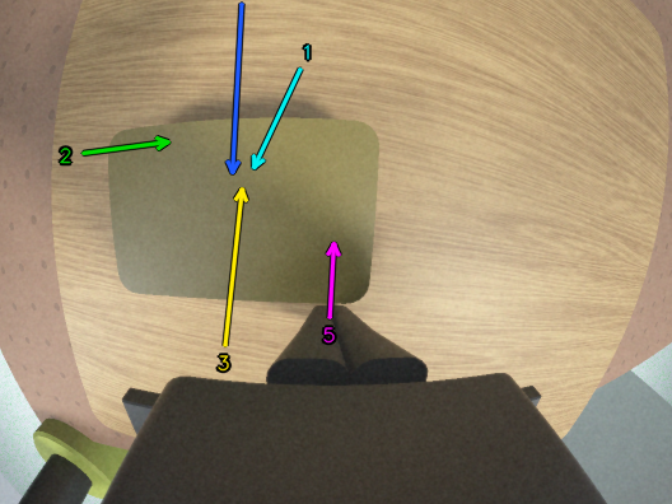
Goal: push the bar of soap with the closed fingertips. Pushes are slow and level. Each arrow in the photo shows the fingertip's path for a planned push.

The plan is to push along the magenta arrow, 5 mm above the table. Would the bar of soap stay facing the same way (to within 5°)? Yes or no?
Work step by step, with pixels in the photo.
The push goes from (329, 317) to (334, 244).
In the photo, it goes mostly up.
The center of mass is at (238, 207). Projected to the push's height, it's at (243, 205).
The push's line passes right of the center of mass.
Pushing up, right of the center of mass, turns it counterclockwise.
Answer: No
